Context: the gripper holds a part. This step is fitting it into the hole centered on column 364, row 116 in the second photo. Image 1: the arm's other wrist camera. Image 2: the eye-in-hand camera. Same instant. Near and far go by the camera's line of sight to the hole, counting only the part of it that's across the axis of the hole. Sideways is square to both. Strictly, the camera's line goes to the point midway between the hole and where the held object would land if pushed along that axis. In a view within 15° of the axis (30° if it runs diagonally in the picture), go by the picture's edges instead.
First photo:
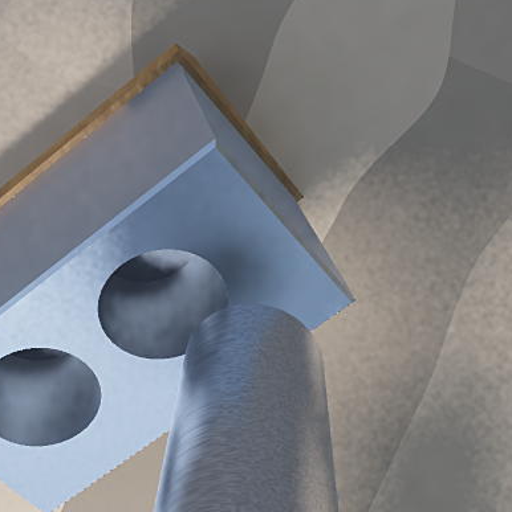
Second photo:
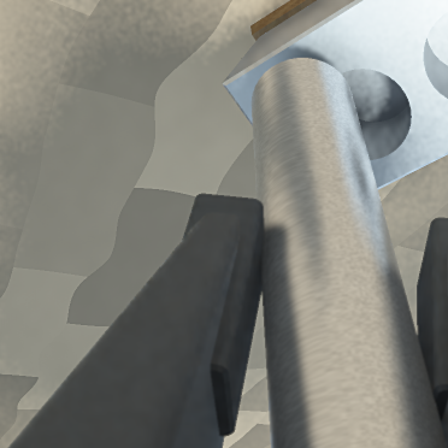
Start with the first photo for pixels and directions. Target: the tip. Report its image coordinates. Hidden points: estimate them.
(253, 365)
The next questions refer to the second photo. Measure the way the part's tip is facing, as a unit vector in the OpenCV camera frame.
[-0.17, -0.69, 0.71]
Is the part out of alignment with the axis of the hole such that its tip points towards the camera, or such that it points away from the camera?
Towards
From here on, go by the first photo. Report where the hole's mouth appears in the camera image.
(163, 306)
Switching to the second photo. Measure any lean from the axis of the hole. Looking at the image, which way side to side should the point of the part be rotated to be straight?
Right
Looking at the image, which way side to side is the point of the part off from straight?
Left
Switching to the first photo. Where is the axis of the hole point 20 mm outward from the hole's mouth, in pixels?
(183, 394)
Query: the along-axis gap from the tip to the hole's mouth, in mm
10.2
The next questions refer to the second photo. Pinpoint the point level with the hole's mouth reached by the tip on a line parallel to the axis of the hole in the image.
(311, 88)
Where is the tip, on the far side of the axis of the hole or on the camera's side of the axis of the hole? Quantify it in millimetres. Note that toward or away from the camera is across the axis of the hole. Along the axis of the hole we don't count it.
1.3 mm to the camera's side
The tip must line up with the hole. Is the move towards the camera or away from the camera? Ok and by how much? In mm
1.3 mm away
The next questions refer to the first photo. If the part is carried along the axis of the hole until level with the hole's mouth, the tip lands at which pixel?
(237, 323)
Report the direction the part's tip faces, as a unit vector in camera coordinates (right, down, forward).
[0.17, -0.33, 0.93]
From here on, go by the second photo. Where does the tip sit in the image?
(302, 106)
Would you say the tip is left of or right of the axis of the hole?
Left
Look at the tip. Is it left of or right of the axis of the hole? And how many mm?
12.0 mm left
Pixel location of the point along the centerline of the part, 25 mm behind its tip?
(315, 181)
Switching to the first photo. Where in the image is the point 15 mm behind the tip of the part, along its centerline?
(250, 428)
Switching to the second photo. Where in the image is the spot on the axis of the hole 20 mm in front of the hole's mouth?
(353, 156)
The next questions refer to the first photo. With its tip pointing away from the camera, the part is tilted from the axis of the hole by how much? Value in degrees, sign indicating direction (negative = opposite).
11
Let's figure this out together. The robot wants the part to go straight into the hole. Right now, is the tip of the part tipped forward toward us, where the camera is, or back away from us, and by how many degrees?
Back away from us, 11 degrees.
